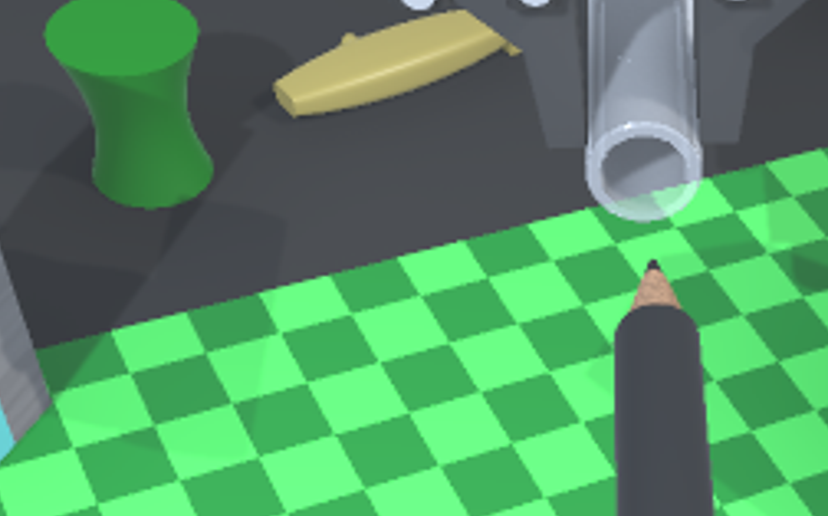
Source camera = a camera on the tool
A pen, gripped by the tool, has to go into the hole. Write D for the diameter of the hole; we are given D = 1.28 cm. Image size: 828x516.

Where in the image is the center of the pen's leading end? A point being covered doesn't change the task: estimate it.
[652, 262]
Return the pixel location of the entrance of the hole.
[644, 175]
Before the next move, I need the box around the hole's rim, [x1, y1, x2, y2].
[599, 136, 688, 212]
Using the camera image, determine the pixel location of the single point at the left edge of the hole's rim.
[599, 176]
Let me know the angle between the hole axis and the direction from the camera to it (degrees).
37°
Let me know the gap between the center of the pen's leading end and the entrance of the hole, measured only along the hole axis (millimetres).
20.5 mm
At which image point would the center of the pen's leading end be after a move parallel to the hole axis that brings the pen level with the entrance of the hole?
[650, 166]
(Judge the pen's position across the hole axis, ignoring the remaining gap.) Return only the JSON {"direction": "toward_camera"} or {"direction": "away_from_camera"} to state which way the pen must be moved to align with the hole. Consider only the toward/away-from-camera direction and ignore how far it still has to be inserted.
{"direction": "away_from_camera"}
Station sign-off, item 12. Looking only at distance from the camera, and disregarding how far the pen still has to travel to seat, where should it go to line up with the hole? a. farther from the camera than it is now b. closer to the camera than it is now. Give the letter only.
a
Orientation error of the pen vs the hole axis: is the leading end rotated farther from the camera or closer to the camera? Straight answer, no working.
farther
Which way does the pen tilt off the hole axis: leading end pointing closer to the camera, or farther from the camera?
farther
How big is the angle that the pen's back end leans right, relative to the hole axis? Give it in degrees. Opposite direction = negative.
1
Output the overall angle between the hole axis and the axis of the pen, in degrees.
10°
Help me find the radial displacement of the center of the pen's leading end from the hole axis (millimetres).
1.7 mm
